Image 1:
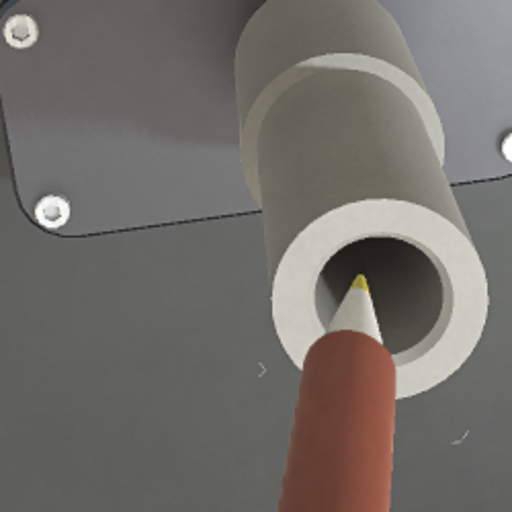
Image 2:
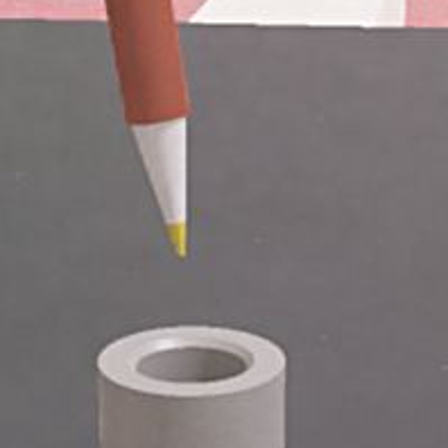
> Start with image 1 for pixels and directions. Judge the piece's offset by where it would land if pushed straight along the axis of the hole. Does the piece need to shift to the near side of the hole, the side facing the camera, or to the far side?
far
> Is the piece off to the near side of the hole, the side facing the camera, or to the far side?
near
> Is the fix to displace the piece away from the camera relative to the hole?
Yes
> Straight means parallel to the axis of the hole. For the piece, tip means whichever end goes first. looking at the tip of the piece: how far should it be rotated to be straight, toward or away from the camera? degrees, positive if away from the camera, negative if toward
-3°
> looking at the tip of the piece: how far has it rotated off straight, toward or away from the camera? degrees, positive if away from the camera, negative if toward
+3°
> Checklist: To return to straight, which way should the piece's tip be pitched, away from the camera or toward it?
The tip should be pitched 3° toward the camera.
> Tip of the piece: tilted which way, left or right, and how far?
9° to the right
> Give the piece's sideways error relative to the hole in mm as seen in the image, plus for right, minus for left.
-1.3 mm
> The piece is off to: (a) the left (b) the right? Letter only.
a
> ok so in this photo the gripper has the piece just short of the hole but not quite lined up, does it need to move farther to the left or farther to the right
farther to the right
